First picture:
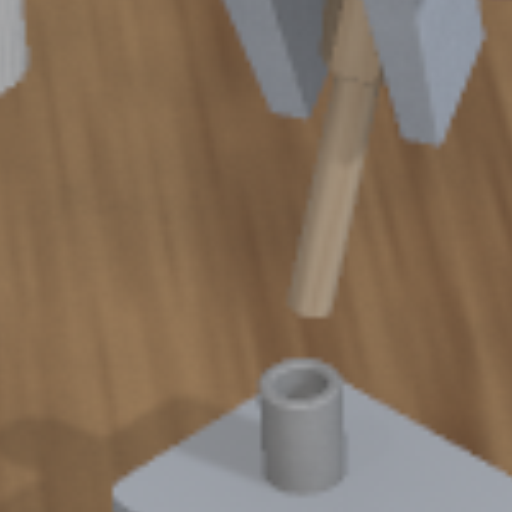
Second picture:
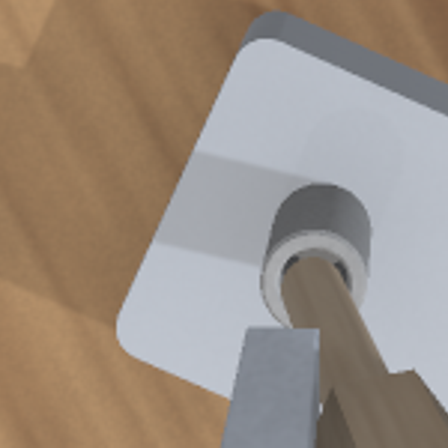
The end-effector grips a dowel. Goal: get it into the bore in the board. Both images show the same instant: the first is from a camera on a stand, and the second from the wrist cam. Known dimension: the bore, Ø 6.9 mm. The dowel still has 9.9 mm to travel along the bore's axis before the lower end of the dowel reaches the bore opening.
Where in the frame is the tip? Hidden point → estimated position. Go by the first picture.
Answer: (309, 304)
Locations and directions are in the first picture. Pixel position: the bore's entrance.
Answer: (300, 381)
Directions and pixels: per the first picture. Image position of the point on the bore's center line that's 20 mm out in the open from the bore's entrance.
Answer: (293, 254)
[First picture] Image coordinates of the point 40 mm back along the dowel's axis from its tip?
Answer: (365, 43)
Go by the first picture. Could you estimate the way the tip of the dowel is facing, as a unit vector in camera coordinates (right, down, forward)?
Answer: [-0.22, 0.77, 0.60]
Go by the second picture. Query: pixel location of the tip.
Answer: (311, 288)
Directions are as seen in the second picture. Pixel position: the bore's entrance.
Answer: (313, 283)
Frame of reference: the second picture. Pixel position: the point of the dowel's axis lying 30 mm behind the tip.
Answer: (364, 408)
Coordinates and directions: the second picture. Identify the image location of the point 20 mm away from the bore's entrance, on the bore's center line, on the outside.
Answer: (299, 372)
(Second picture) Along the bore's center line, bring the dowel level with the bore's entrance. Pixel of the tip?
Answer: (317, 249)
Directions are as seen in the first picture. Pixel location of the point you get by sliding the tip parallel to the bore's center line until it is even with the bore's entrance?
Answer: (313, 366)
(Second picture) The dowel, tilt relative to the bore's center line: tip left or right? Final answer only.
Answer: left
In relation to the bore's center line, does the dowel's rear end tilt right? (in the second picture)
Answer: yes
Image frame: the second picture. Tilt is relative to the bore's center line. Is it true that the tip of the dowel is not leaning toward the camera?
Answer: Yes
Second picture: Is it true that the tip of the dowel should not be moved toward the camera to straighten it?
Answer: No
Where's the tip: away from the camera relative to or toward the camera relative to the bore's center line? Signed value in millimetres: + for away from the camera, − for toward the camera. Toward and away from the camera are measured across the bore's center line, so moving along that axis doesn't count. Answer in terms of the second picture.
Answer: -3.5
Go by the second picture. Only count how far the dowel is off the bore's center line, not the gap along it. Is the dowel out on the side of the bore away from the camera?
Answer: No
